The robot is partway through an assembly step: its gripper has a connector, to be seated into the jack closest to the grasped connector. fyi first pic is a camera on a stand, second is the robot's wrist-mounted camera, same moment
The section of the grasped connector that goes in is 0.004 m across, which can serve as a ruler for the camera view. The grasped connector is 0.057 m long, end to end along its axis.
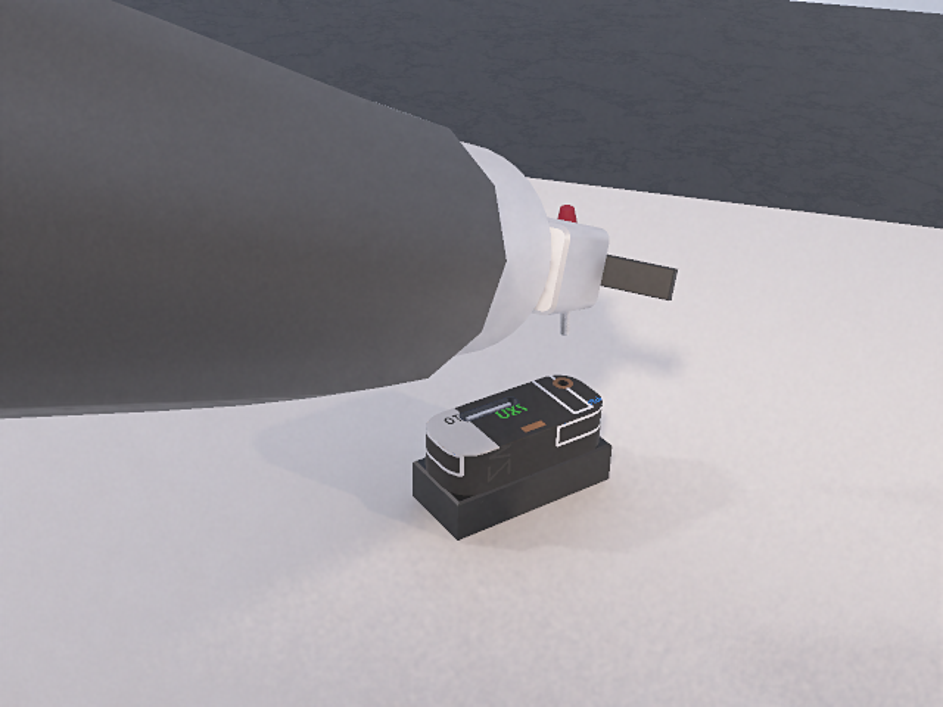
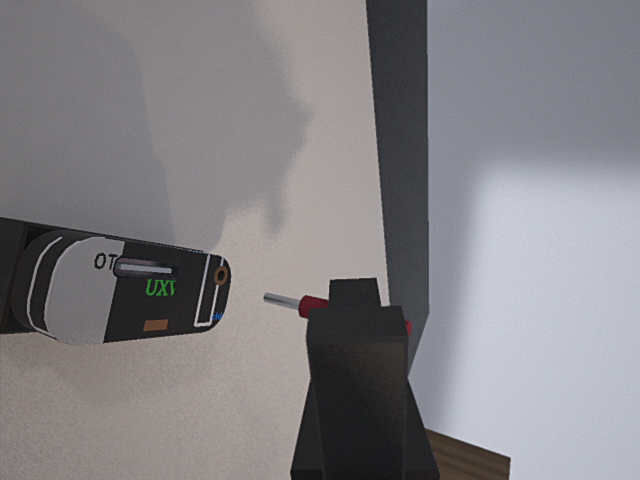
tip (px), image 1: [564, 334]
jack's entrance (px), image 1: [562, 383]
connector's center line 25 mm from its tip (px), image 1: [565, 280]
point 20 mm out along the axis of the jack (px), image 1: [565, 342]
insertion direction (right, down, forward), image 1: [-0.02, 0.86, 0.51]
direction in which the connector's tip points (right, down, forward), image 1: [0.02, 0.85, 0.53]
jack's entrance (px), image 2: [221, 275]
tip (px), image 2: [265, 297]
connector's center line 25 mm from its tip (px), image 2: [320, 310]
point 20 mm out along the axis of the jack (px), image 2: [258, 283]
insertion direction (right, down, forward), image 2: [-0.88, -0.12, 0.46]
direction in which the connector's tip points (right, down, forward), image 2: [-0.86, -0.10, 0.50]
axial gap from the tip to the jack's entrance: 27.4 mm
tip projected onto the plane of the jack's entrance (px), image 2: [212, 284]
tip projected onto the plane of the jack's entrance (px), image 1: [560, 390]

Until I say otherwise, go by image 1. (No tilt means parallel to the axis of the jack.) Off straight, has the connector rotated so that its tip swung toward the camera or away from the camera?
Away from the camera

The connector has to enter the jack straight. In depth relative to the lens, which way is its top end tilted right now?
Toward the lens

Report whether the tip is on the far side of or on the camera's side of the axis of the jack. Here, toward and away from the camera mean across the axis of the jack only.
camera's side

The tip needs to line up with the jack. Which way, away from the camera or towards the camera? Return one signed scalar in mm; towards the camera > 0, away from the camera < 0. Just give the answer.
-6.2

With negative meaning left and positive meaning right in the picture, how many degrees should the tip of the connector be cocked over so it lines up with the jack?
-3°

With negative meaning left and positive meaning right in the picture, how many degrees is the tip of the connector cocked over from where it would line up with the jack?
3°
